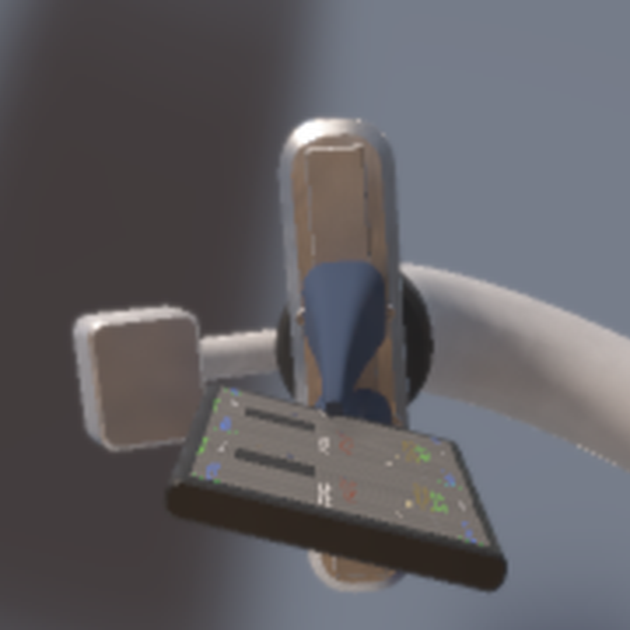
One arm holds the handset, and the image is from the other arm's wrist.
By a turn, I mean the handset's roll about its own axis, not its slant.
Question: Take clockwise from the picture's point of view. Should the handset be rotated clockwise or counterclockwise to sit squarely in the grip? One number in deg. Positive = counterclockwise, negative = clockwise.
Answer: 17.6
